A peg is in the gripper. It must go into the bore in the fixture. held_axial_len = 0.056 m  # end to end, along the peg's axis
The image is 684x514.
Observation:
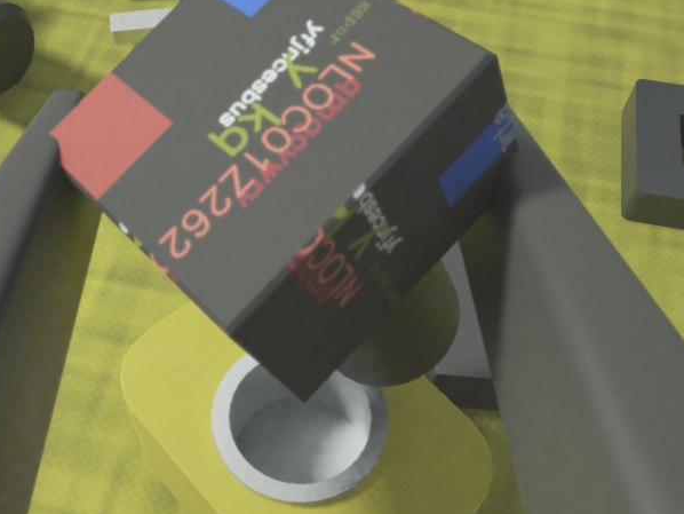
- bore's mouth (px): (299, 415)
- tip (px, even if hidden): (390, 322)
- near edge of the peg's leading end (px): (386, 377)
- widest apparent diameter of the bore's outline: 142 px
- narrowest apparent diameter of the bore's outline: 131 px
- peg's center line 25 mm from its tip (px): (340, 247)
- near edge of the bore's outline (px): (288, 483)
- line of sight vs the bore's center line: 24°
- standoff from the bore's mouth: 10.2 mm
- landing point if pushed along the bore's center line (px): (383, 354)
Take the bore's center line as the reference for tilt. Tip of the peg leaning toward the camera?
No
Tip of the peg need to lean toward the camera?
Yes
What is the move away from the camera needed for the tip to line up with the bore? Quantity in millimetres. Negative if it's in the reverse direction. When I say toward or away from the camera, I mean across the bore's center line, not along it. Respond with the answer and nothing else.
-12.6
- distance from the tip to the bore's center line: 16.9 mm
